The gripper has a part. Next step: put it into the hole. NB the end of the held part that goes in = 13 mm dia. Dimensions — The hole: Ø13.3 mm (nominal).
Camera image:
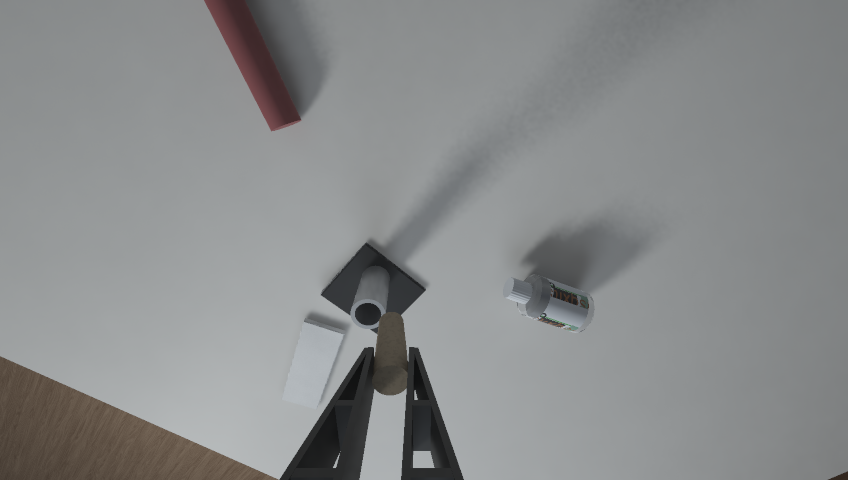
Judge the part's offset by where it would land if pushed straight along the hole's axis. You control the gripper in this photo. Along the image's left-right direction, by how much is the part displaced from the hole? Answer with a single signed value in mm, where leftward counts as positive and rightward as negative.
-11.9 mm
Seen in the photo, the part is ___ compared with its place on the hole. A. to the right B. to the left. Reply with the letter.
A
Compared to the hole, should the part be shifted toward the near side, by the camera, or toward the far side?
Toward the far side, 2.4 mm.
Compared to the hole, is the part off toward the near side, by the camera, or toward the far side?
Toward the near side, 2.4 mm.
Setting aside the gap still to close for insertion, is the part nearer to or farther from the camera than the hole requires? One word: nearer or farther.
nearer
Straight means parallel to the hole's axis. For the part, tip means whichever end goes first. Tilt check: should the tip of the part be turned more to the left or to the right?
right
